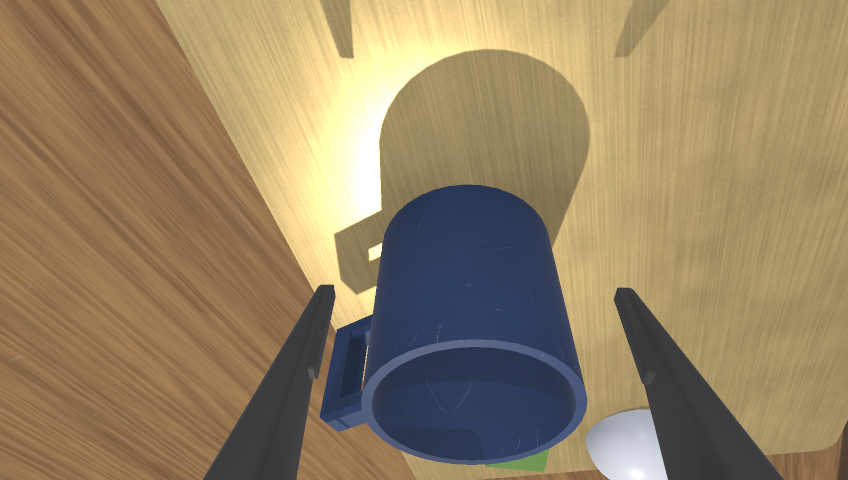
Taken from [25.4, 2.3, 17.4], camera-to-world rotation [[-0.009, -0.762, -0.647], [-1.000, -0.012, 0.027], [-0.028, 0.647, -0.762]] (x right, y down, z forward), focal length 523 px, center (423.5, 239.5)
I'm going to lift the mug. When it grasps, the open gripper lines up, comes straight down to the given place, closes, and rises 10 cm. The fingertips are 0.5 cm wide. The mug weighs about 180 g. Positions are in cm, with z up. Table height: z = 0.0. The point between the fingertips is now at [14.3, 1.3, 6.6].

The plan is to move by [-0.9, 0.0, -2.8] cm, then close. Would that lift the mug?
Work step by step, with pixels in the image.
Open fingertips: [349, 250] and [587, 252]
Their height above the table: 3.9 cm
Way in: clear.
The fingers overlap it by 4.0 cm from their tips.
They meet a corner or a slope.
That's too steep for friction to hold.
Answer: No
